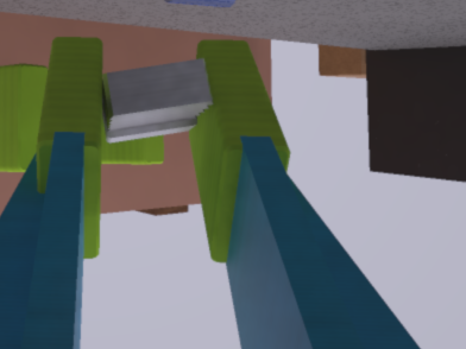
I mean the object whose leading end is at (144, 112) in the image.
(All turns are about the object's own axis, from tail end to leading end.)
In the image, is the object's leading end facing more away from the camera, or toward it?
away
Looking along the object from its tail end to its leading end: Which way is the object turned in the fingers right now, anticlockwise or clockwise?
anticlockwise
